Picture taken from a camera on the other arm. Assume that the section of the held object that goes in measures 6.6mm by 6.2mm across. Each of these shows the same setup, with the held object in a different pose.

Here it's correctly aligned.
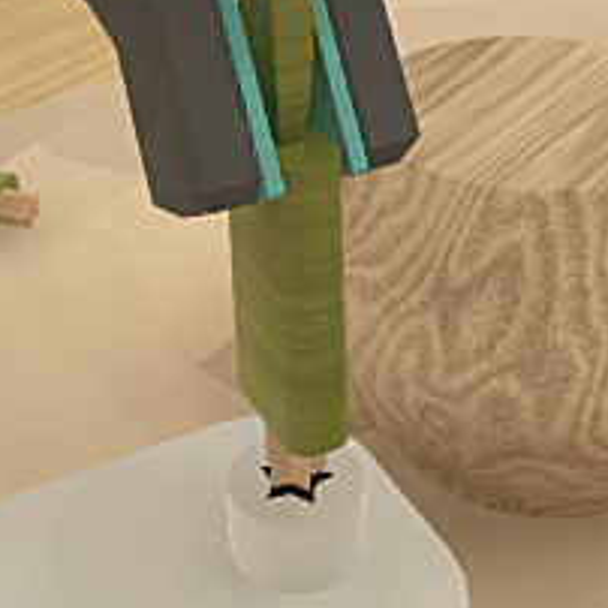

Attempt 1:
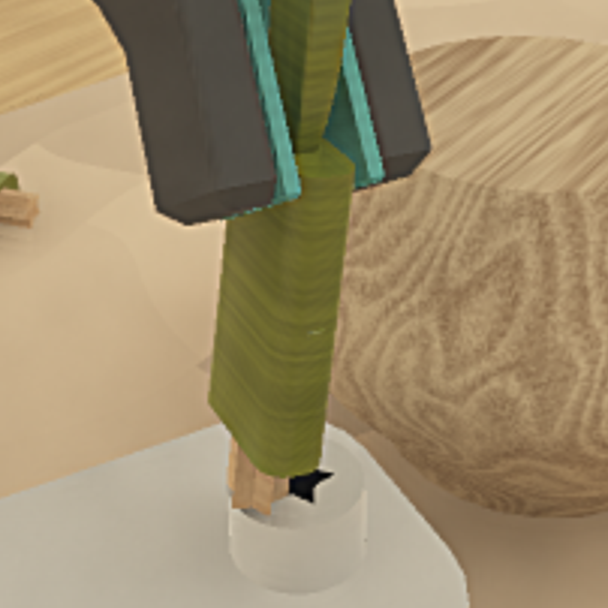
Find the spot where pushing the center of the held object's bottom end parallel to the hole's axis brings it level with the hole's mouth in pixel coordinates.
(255, 502)

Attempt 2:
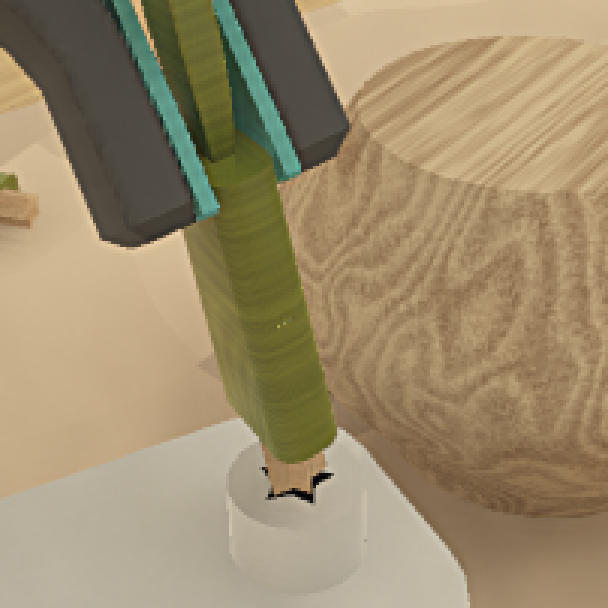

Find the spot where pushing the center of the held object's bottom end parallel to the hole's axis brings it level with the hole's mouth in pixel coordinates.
(296, 480)
